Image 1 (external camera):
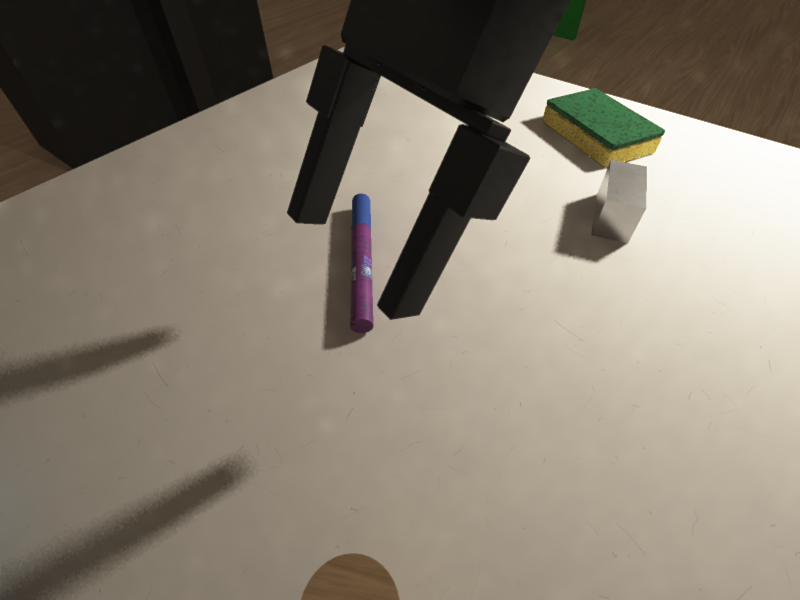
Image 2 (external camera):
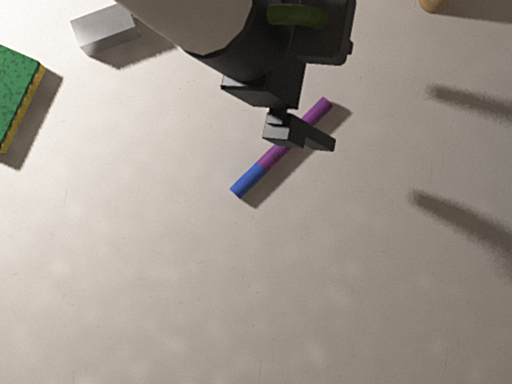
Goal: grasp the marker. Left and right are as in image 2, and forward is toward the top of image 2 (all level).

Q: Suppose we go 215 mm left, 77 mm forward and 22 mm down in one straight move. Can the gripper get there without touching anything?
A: Yes.
